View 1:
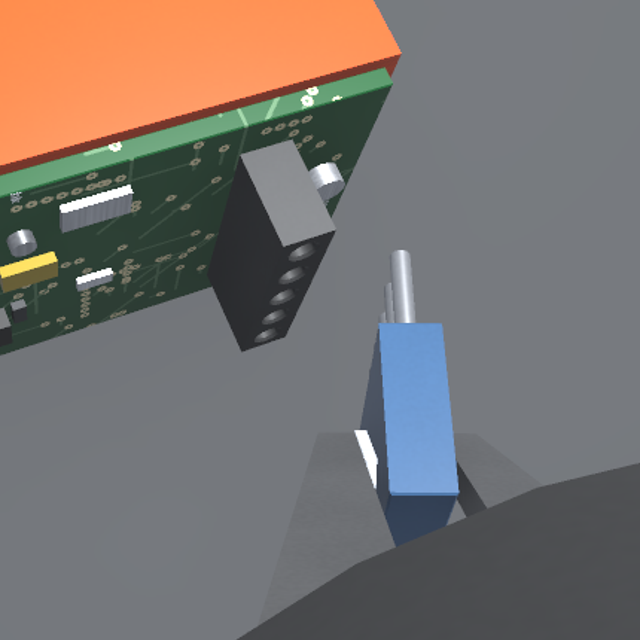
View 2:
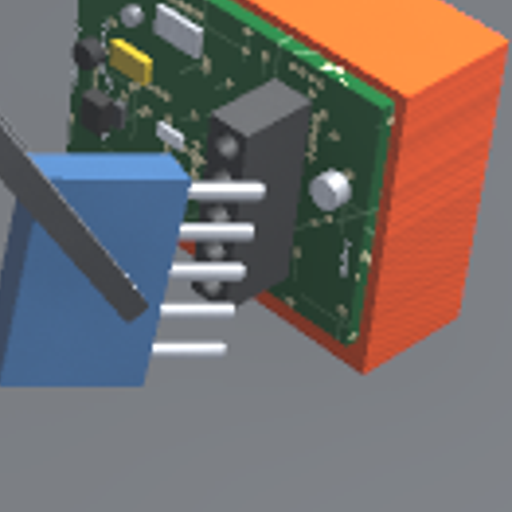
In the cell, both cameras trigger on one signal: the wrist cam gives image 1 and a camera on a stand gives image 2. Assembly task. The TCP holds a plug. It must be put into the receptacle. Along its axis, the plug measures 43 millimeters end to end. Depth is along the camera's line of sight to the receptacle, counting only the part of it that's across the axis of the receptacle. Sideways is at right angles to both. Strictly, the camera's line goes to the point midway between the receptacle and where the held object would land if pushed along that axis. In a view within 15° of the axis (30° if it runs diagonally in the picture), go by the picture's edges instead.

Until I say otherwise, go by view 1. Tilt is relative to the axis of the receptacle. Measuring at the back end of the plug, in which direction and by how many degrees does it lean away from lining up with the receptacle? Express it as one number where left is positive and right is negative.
+18.6°
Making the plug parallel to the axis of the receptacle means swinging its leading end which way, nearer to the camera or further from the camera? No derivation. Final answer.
nearer
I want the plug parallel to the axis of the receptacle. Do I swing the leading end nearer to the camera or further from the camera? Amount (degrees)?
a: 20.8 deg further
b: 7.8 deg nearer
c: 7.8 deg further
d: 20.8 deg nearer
d
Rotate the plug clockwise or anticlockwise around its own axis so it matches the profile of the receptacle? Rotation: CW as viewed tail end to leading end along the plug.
clockwise
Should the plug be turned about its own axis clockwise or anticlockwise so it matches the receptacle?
clockwise
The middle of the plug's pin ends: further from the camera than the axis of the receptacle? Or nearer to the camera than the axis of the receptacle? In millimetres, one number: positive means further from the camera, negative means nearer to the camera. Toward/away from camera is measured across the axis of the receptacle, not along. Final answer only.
4.4
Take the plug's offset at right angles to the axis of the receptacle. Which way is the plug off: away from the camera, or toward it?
away
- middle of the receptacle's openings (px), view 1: [284, 296]
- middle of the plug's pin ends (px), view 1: [388, 317]
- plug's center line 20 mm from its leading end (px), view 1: [395, 422]
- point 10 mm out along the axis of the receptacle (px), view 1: [309, 349]
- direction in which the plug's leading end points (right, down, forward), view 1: [0.01, -0.86, 0.52]
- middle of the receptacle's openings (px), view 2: [218, 215]
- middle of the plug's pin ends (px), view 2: [239, 271]
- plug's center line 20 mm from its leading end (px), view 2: [134, 271]
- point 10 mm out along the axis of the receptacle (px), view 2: [178, 237]
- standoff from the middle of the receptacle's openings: 9.6 mm
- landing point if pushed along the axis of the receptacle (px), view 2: [278, 249]
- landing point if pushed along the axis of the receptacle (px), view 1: [363, 267]
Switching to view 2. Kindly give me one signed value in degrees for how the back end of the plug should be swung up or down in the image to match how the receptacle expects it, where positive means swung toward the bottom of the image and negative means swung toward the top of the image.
+26.7°
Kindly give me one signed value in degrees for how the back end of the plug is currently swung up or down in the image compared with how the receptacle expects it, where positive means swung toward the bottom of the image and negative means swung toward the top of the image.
-26.7°
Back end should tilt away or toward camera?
toward
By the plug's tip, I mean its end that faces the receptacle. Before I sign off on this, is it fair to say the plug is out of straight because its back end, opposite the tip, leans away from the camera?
Yes
